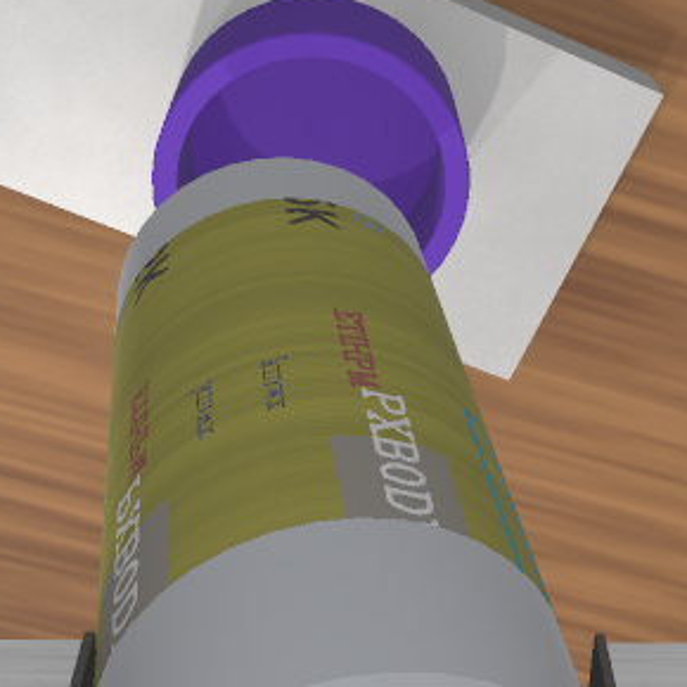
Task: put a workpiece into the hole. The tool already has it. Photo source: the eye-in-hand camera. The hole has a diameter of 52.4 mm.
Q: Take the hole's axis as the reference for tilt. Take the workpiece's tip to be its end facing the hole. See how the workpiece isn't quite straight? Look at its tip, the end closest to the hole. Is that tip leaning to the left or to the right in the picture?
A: Left
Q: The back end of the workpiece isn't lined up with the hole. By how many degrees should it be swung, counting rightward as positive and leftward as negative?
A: -7°
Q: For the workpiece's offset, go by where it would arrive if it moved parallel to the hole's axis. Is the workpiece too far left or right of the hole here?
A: left
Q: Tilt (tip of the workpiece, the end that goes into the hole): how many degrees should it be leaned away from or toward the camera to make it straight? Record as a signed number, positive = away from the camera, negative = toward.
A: 3°
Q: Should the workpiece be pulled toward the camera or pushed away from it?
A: pulled
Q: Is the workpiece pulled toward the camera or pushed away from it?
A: pushed
